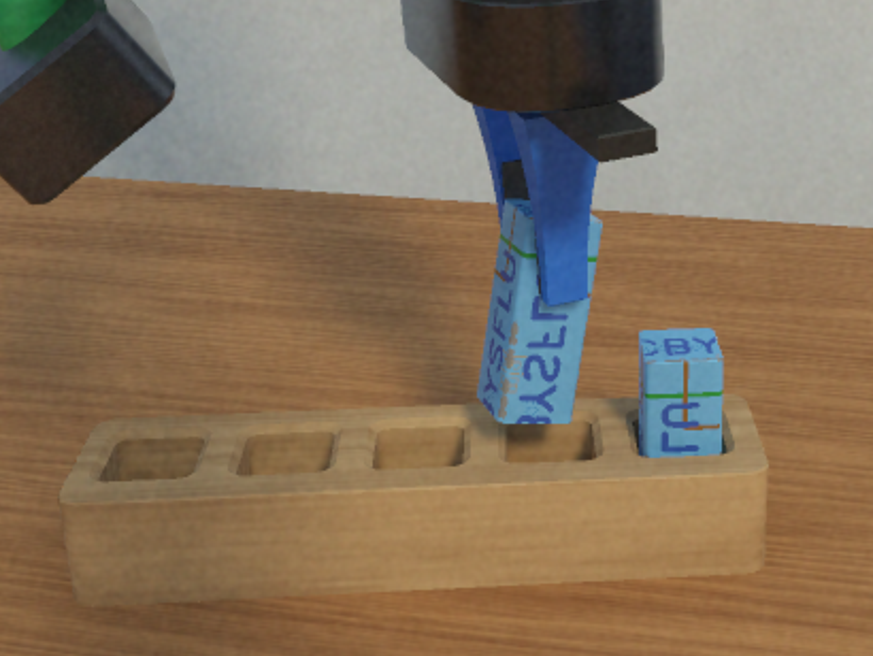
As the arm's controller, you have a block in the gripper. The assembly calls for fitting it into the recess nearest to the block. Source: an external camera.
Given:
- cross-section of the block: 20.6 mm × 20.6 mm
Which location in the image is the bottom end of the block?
(523, 409)
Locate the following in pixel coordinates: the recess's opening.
(549, 436)
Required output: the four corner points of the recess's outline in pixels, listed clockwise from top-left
(505, 417), (591, 413), (596, 456), (505, 460)
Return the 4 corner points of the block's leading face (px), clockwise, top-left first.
(474, 395), (546, 396), (573, 424), (498, 424)
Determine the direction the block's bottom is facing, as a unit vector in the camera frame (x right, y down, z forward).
[-0.15, 0.96, 0.22]
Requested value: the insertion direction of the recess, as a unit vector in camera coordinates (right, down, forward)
[0.01, 0.93, 0.36]
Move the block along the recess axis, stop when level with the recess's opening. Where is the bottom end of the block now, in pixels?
(524, 441)
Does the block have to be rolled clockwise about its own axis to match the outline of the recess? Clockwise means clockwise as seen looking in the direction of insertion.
Yes
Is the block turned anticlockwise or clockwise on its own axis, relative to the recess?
Anticlockwise
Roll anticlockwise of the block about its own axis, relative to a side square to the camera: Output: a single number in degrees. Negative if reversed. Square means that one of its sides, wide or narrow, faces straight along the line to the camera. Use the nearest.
22
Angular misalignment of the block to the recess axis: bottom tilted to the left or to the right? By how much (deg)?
Left, 10 deg
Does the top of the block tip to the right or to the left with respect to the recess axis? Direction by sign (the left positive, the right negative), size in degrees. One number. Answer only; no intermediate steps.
-10
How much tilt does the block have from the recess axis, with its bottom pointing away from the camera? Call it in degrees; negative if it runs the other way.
-7
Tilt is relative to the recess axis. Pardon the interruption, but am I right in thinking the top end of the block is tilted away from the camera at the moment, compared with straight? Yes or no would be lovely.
Yes
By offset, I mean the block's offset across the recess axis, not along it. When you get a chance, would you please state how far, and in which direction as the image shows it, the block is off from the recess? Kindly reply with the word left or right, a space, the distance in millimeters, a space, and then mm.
left 6.9 mm
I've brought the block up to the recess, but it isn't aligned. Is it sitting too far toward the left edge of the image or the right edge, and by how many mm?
The left edge, 6.9 mm
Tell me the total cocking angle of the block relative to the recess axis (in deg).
12 deg
